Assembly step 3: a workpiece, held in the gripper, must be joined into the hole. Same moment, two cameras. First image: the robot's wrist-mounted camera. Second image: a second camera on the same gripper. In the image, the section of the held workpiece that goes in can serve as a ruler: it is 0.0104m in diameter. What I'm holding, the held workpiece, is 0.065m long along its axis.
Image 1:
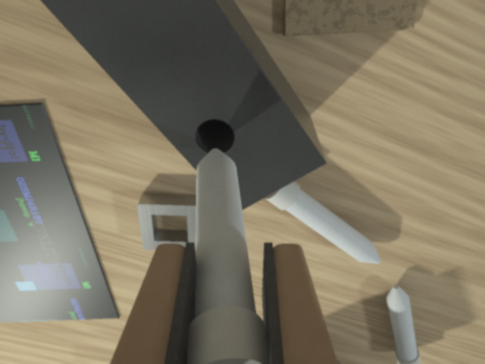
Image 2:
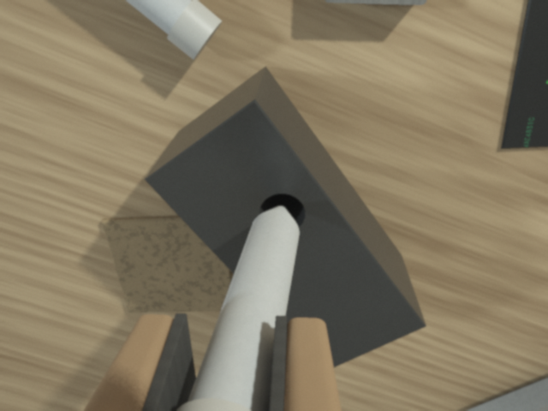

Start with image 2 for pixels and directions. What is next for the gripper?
Swing the workpiece's rear end 5° to the right, pivoting on its tip. Move the workpiece 2.9 mm further from the camera. Then slide it straight in.
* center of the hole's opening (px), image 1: (215,137)
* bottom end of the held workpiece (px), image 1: (215,152)
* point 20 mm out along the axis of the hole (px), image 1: (210,175)
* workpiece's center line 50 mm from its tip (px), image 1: (224,298)
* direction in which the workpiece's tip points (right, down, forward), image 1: [-0.09, -0.56, 0.82]
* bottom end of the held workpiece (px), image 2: (280,211)
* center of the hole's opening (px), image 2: (282,213)
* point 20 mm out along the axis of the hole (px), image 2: (278,263)
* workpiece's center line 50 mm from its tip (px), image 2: (233,389)
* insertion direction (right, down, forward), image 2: [0.05, -0.48, 0.88]
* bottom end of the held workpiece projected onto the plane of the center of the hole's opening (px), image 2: (281,203)
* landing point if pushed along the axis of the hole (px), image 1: (216,146)
